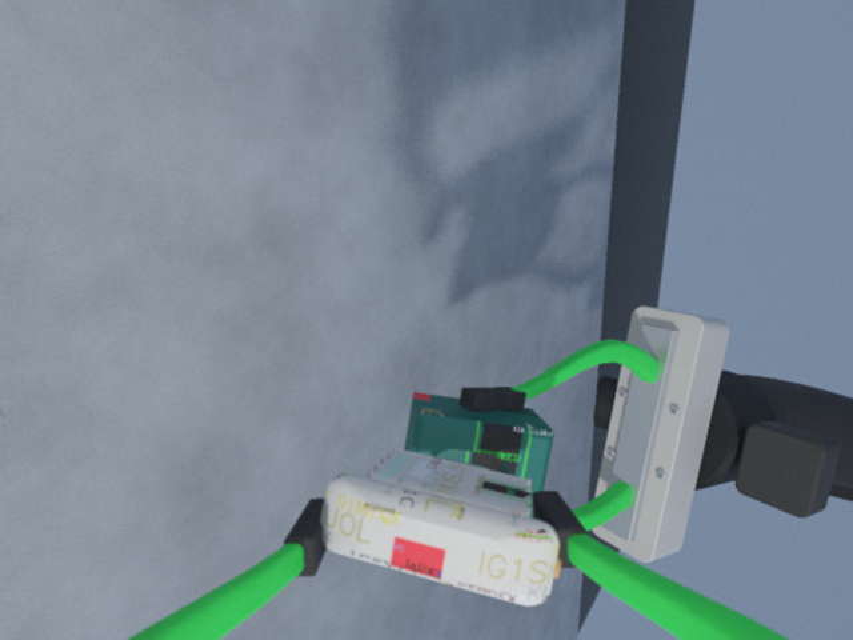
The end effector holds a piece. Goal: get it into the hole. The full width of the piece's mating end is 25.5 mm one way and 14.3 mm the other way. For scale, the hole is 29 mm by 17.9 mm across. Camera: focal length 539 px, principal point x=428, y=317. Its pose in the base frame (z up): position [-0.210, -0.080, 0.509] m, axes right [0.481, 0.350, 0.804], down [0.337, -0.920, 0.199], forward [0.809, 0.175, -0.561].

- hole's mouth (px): x=468, y=475
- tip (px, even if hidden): x=459, y=482
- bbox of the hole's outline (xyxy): [428, 449, 508, 501]
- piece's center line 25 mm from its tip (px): x=447, y=507
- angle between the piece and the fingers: 11 degrees
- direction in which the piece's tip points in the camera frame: [0.19, 0.02, 0.98]
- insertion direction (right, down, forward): [-0.08, -0.11, 0.99]
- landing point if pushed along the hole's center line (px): x=454, y=465
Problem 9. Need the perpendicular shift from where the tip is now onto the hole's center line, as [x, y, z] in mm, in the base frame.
[4.6, -1.6, 4.5]
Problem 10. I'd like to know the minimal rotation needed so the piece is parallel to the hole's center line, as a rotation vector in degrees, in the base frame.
[-3, 16, 3]
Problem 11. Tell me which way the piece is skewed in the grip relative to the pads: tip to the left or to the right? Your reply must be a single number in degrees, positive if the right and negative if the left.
+11
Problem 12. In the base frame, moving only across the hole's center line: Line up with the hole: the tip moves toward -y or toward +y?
-y
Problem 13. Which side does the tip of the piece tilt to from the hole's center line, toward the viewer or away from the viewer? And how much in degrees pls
12 degrees away
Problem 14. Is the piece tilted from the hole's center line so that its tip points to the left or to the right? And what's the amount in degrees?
12 degrees right
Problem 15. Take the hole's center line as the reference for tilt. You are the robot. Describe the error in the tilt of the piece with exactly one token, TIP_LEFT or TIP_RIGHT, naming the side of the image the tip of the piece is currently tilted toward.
TIP_RIGHT
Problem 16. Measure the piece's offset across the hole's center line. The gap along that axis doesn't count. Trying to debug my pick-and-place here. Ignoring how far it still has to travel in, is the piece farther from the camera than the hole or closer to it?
Closer
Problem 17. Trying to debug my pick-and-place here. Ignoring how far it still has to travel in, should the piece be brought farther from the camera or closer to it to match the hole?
Farther
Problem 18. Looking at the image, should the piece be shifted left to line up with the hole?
No
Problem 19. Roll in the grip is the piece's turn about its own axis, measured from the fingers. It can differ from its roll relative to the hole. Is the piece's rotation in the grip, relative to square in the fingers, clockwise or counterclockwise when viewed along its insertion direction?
Clockwise
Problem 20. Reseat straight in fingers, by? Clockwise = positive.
-12°
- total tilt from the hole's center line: 17 degrees
